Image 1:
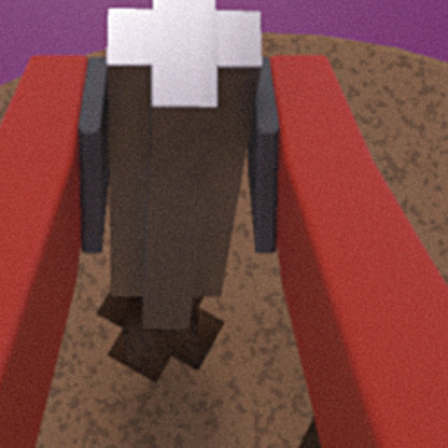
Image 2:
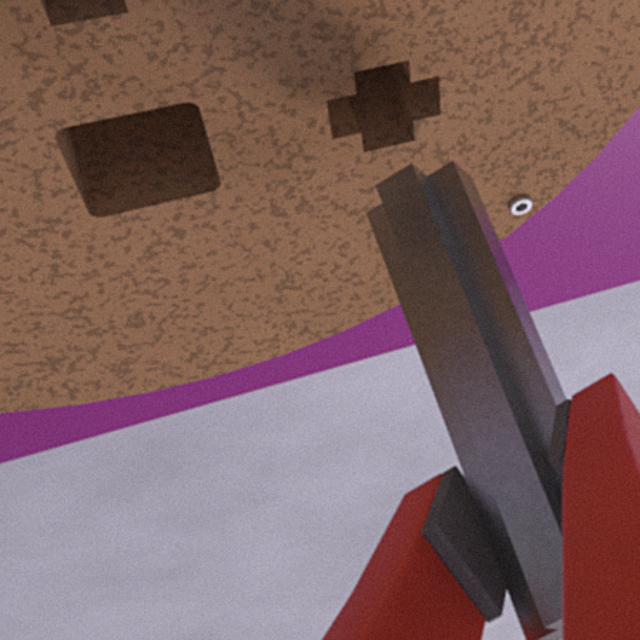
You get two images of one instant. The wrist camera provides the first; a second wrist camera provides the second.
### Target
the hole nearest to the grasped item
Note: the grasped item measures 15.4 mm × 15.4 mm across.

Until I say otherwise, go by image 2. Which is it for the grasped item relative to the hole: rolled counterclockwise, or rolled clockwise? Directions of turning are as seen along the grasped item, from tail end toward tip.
counterclockwise
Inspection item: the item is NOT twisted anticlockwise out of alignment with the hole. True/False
False
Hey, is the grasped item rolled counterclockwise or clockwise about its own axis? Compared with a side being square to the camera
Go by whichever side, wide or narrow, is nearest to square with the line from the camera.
counterclockwise
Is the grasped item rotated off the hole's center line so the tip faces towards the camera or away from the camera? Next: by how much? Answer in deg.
5° towards
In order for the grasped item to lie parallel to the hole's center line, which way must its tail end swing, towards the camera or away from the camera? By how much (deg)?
5° towards
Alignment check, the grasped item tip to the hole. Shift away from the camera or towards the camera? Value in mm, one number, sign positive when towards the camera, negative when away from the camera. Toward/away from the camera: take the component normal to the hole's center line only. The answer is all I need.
+2.0
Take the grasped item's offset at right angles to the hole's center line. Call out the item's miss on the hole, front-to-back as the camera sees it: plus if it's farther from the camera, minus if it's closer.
+2.0 mm
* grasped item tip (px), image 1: (166, 274)
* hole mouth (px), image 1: (160, 317)
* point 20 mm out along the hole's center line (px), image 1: (159, 280)
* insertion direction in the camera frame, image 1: [0.00, 0.47, 0.88]
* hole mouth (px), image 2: (385, 108)
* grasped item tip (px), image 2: (419, 195)
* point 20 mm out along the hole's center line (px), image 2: (425, 203)
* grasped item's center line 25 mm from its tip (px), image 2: (475, 333)
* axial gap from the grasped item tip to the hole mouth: 16.6 mm
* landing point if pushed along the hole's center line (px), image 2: (387, 117)
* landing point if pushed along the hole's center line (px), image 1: (166, 305)
